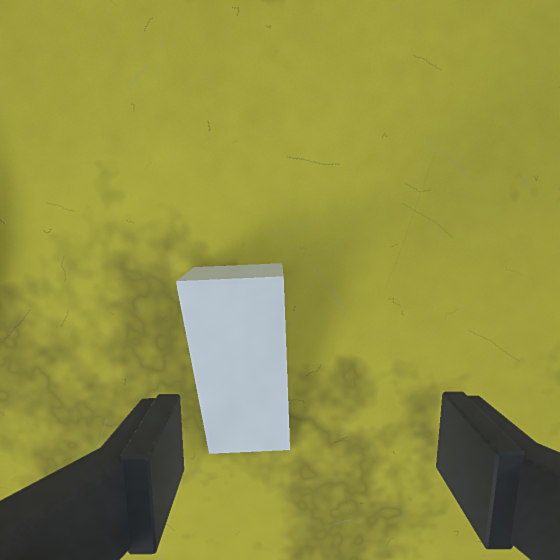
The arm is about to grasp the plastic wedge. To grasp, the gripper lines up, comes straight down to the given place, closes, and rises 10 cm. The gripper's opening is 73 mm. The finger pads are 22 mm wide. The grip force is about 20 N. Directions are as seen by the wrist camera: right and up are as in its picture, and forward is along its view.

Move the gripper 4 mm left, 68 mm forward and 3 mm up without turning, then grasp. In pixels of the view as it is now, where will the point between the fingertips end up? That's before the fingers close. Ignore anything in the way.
(290, 367)

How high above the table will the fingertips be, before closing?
9 mm

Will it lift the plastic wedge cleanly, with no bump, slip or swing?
No
